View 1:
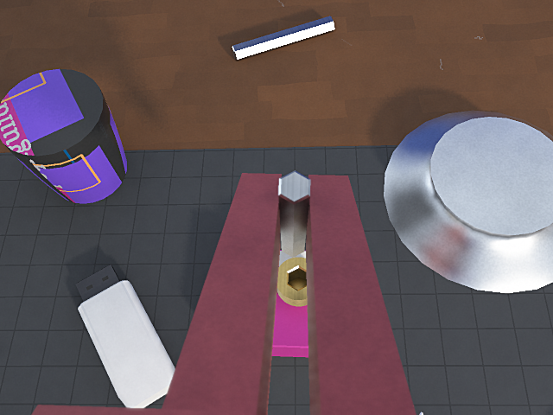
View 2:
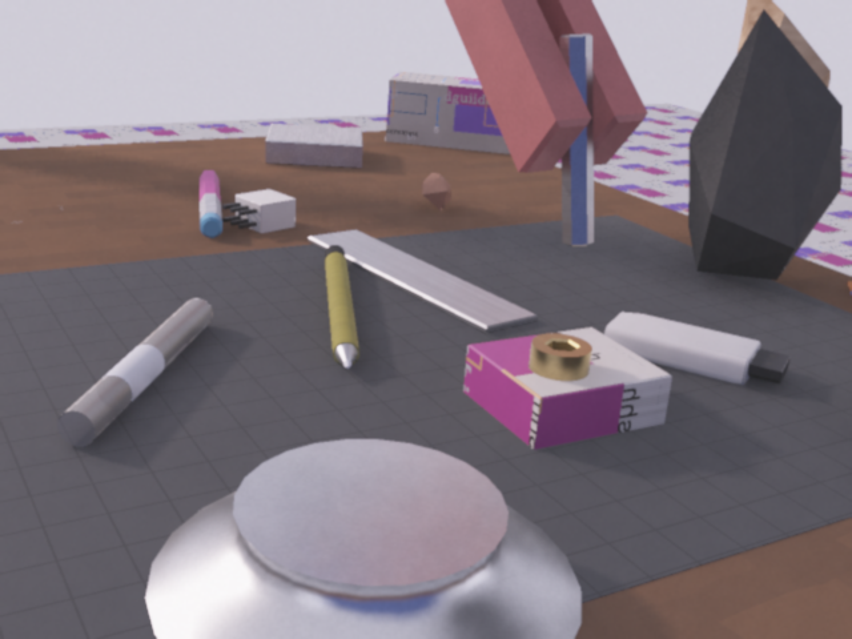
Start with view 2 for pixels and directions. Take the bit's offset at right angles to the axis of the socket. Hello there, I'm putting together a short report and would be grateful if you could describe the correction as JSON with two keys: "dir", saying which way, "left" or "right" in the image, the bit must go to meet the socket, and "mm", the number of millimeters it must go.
{"dir": "left", "mm": 1}
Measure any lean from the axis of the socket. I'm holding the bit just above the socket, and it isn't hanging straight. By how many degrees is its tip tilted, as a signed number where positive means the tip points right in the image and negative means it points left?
8°
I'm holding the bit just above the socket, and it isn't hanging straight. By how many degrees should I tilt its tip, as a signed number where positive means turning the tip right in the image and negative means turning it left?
-8°
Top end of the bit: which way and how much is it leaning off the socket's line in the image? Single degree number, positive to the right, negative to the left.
-8°
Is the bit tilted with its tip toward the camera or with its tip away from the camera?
It's tilted 6° with its tip toward the camera.
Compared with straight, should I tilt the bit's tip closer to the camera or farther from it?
Farther from the camera.
